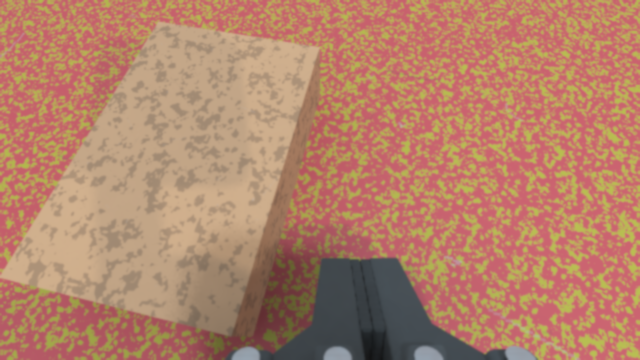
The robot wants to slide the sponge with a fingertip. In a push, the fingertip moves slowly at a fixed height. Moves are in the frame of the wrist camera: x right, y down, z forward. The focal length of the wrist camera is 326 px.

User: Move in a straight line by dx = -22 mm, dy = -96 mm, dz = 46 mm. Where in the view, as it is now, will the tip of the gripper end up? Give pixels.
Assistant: (291, 10)

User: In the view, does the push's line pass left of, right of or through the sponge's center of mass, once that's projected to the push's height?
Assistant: Right of it

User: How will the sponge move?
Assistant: It slides, and turns counterclockwise by about 20° (seen from above).

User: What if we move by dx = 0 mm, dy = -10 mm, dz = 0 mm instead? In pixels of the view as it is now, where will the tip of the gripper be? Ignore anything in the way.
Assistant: (358, 244)

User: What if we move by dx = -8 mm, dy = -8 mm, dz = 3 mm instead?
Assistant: (329, 248)

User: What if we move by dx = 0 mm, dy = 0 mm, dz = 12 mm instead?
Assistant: (353, 269)
